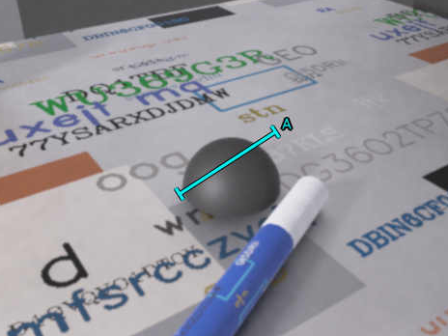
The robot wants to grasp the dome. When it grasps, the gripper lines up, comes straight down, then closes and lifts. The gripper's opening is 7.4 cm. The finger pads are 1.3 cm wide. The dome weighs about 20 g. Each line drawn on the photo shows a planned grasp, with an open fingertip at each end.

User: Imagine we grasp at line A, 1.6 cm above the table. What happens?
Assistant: It slips out of the fingers as they lift.
